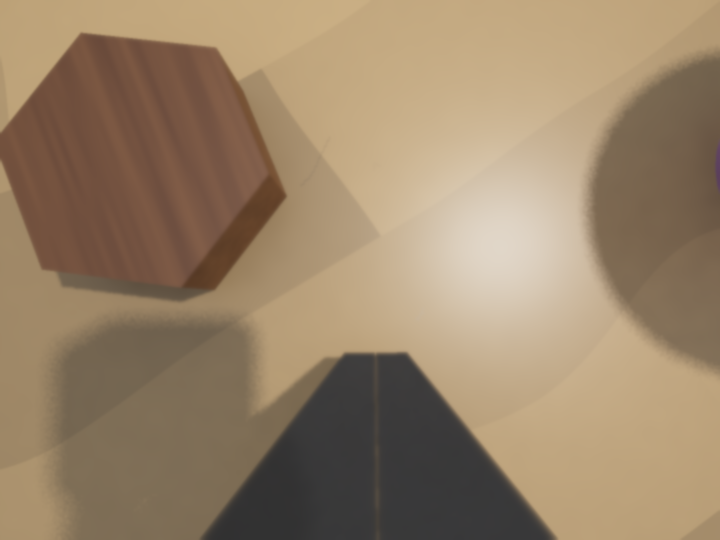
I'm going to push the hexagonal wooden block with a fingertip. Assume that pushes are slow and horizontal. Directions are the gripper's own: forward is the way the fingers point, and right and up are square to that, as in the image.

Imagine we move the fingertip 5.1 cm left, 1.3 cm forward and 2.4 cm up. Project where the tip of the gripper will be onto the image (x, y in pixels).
(137, 237)

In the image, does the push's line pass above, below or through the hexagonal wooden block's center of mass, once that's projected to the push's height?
Below it

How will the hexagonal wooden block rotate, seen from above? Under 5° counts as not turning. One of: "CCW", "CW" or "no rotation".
CW
